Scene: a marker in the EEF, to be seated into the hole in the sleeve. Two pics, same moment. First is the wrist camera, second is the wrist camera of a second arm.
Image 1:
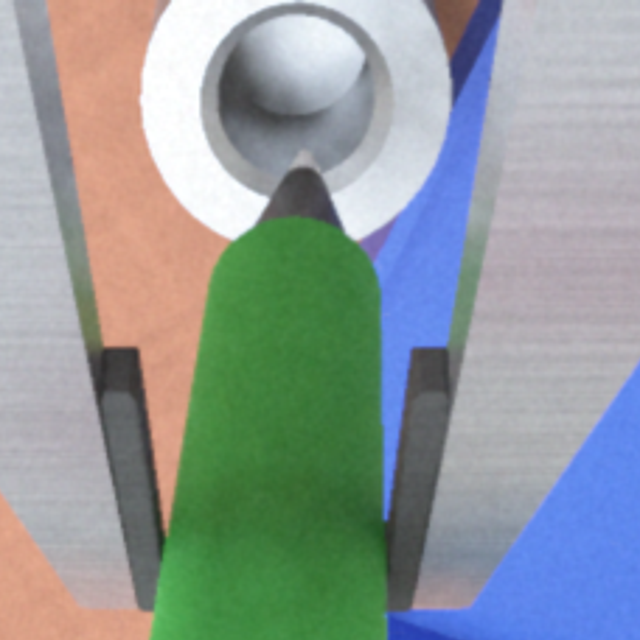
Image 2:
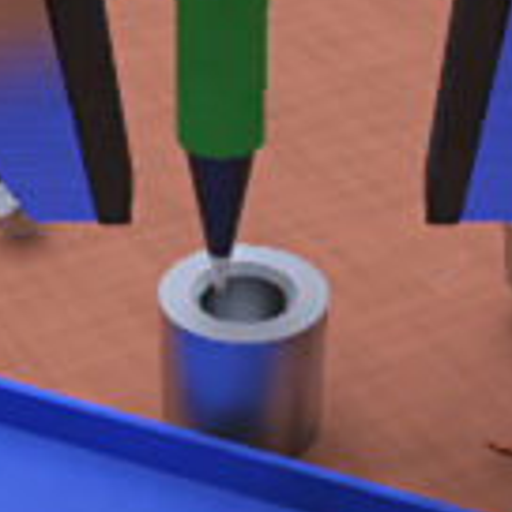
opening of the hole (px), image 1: (296, 106)
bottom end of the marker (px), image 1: (305, 157)
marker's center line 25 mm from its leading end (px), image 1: (297, 259)
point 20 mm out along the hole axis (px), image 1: (298, 182)
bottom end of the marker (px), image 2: (219, 287)
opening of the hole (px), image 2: (243, 292)
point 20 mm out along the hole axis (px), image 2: (245, 208)
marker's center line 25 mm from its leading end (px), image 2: (220, 177)
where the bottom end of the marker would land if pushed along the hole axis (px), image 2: (219, 294)
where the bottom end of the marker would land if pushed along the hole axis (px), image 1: (305, 150)

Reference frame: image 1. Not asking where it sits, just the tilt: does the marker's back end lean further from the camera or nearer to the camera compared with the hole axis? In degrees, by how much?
0 degrees

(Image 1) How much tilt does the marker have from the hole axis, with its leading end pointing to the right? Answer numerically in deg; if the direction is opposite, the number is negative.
3

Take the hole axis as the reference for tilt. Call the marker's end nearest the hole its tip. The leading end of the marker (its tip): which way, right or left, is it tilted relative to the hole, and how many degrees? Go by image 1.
Right, 3°

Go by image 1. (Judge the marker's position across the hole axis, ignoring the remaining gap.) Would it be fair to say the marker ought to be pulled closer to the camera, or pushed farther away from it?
pulled

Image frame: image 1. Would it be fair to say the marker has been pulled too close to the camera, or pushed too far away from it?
pushed

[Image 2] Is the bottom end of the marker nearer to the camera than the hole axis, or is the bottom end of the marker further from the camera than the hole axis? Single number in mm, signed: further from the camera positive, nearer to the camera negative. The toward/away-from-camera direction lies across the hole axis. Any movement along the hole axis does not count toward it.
-1.1

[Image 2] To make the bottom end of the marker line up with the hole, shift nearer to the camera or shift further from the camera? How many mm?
further, 1.1 mm
